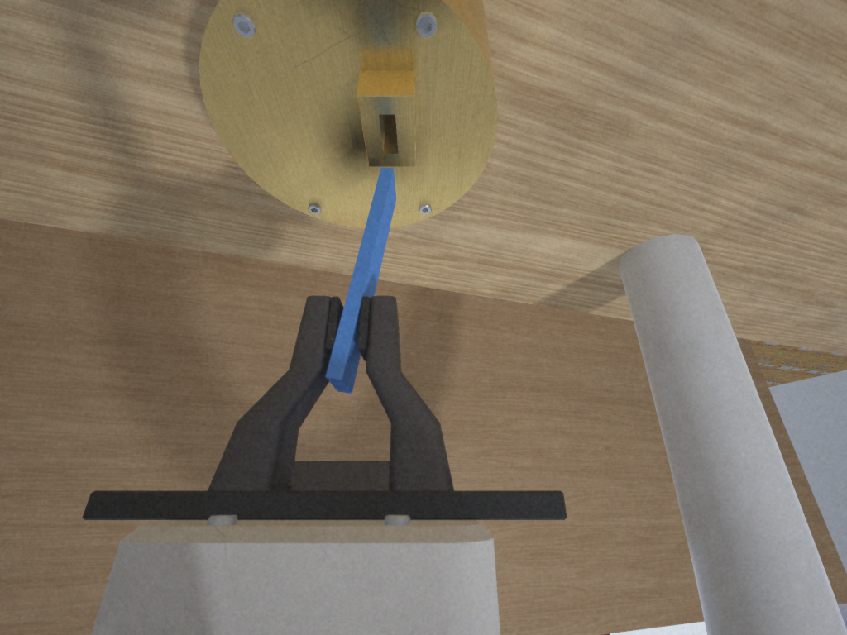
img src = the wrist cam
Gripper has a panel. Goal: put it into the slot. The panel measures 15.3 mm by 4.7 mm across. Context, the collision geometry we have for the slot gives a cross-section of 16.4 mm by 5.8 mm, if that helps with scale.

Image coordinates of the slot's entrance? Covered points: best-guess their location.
(389, 135)
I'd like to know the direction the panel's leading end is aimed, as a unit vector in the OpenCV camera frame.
[0.14, -0.89, 0.43]
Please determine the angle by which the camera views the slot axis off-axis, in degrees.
38
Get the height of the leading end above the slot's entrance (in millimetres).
11.1
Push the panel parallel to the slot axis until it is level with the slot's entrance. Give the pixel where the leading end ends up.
(390, 162)
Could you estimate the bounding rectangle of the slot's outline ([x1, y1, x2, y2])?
[378, 114, 398, 153]
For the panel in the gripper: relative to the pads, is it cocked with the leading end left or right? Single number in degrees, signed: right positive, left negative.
8
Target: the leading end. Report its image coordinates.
(389, 183)
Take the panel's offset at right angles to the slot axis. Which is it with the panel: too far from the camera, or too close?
Too far from the camera, 12.5 mm.
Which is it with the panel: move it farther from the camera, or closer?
Move it closer to the camera, 12.5 mm.
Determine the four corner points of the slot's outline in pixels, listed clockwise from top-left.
(378, 114), (395, 114), (398, 153), (383, 153)
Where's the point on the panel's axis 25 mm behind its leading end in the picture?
(376, 234)
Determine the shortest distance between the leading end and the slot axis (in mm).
12.6
